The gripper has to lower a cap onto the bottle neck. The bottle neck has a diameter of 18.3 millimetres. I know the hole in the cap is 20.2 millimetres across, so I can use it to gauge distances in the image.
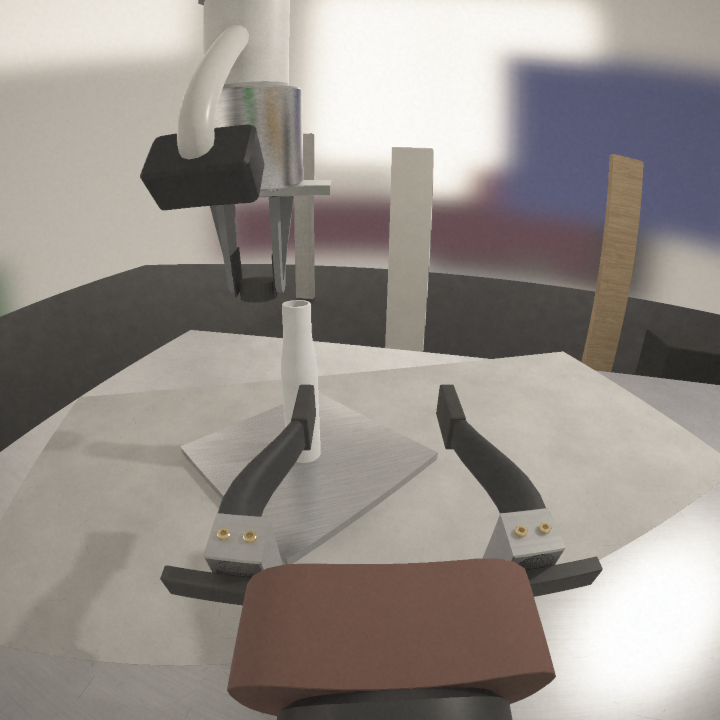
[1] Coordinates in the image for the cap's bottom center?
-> (259, 297)

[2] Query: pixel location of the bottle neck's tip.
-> (296, 303)

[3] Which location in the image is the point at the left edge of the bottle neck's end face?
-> (281, 304)

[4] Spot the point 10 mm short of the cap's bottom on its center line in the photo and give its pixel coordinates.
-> (258, 282)

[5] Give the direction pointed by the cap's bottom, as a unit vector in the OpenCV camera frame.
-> [-0.02, 0.92, 0.40]

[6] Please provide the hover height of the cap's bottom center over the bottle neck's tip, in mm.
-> 3.1 mm

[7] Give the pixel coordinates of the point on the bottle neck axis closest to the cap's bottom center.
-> (296, 298)

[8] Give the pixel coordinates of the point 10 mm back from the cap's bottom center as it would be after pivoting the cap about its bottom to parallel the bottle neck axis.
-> (258, 282)

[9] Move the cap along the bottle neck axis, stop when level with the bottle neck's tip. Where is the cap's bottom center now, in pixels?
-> (259, 302)

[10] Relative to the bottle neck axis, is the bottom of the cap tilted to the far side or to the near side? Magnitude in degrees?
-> 0 degrees

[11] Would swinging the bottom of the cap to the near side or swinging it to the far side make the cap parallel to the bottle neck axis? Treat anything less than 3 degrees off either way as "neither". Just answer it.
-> neither

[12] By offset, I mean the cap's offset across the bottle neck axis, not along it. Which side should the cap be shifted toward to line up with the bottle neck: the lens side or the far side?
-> the lens side
